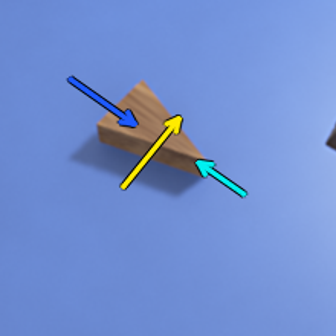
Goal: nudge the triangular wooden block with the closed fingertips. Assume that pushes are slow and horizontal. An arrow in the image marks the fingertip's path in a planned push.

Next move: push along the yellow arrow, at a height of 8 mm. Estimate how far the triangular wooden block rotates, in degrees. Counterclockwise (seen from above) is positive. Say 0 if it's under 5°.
49

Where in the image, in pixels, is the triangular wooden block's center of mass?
(148, 129)

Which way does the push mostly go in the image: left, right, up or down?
up

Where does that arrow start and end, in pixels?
From (123, 186) to (179, 118)
